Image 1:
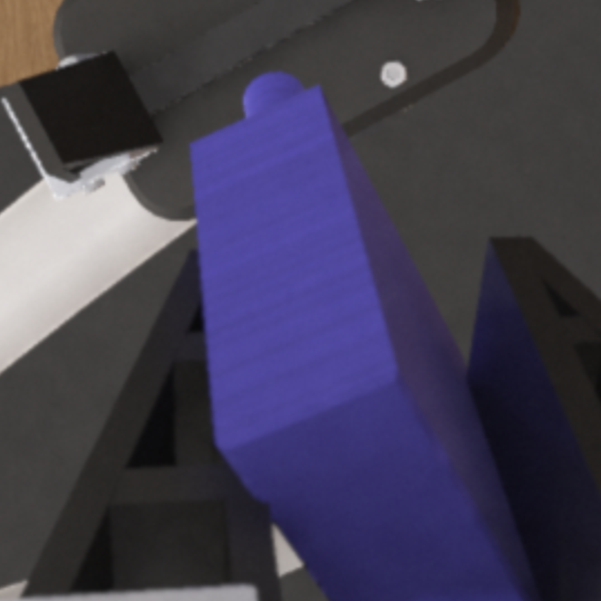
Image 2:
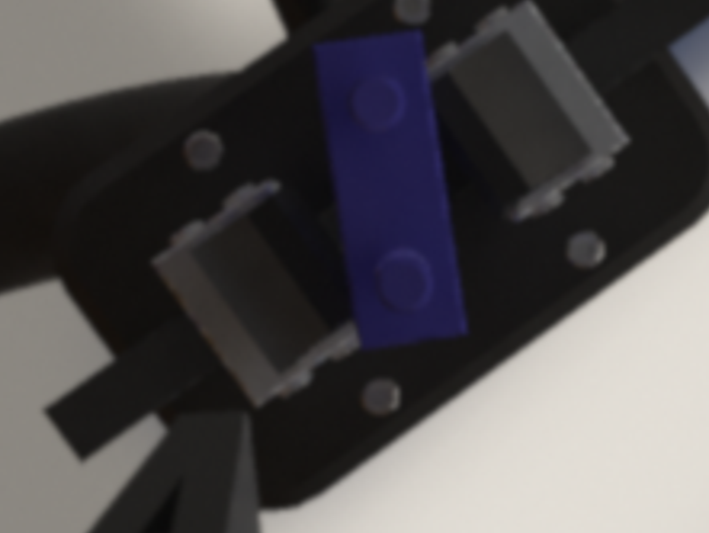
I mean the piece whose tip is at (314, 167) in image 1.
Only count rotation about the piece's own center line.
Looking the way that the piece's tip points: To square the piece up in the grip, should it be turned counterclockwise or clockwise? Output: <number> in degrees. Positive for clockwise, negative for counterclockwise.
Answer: 27

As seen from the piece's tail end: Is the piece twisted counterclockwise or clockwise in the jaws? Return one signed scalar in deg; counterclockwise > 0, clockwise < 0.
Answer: 27

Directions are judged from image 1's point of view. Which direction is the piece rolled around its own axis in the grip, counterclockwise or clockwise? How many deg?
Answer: Counterclockwise, 27 deg

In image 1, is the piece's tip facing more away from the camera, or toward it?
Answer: Away
